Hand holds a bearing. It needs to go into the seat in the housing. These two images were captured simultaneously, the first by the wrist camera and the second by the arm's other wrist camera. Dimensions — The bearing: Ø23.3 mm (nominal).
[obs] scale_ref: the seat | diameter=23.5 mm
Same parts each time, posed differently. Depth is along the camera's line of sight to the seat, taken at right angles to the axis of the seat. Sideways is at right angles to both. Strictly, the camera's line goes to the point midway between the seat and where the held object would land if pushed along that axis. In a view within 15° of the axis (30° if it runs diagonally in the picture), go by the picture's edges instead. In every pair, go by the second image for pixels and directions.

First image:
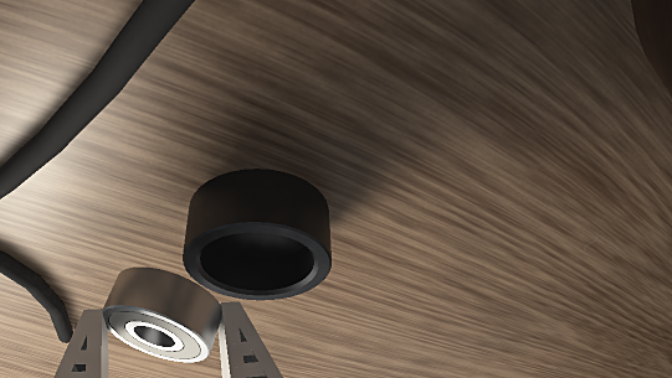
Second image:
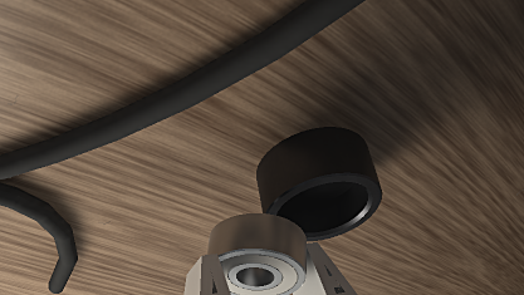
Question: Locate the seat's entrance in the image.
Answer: (324,211)

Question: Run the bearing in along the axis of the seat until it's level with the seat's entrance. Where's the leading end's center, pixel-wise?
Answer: (253,217)

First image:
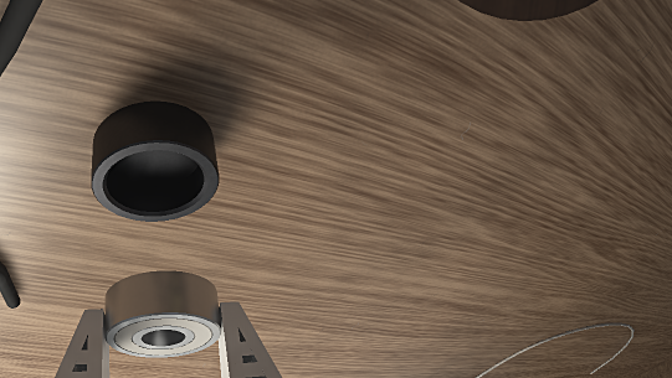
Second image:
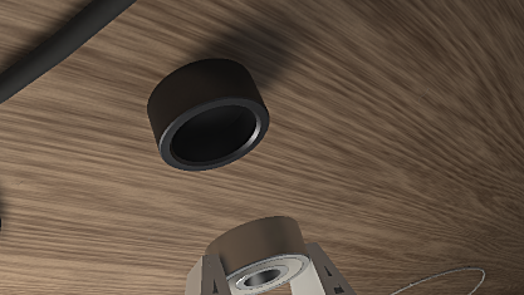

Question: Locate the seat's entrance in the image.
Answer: (215,137)

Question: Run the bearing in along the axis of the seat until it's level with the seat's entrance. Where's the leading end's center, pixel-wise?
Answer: (215,137)

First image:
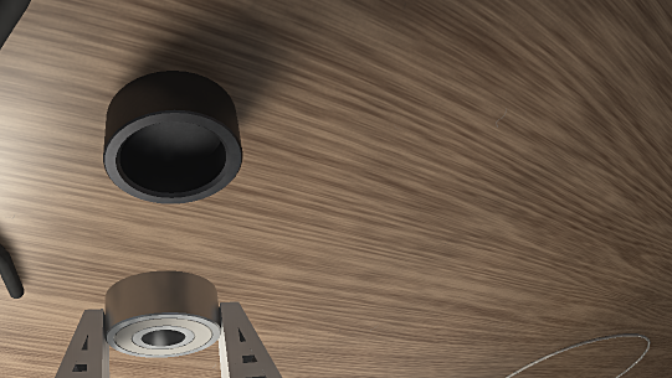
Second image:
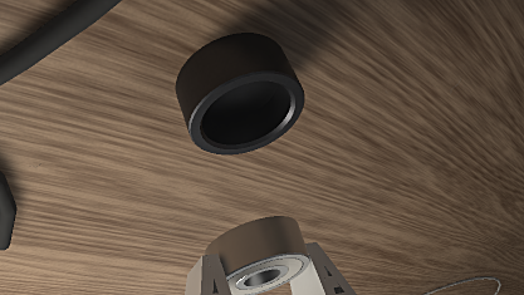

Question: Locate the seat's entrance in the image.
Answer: (248,117)

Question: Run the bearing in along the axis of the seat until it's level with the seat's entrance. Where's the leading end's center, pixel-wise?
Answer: (221,146)

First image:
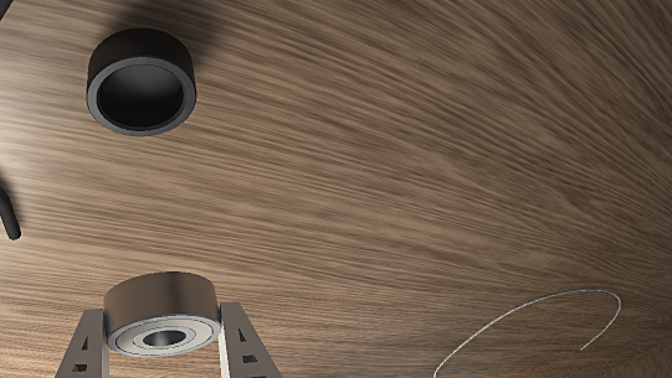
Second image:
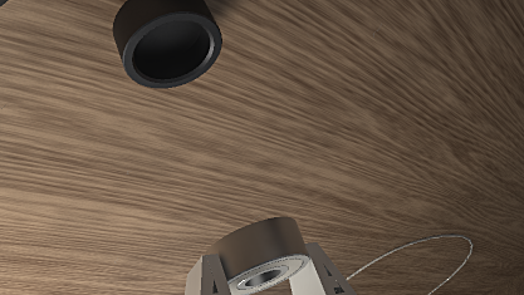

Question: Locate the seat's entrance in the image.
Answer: (173,53)

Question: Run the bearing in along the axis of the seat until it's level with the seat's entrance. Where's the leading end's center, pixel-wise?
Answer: (180,53)

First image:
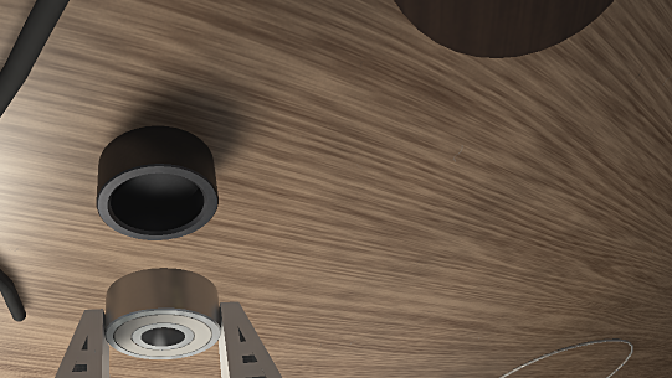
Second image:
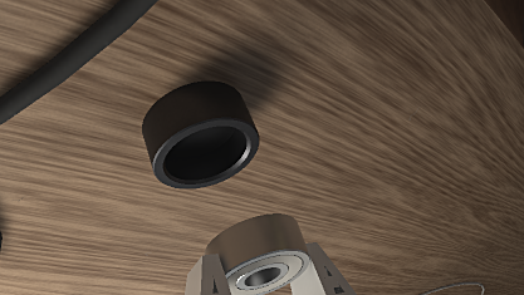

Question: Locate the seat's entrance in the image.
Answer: (207,157)

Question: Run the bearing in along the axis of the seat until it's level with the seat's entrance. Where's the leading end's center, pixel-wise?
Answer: (216,140)
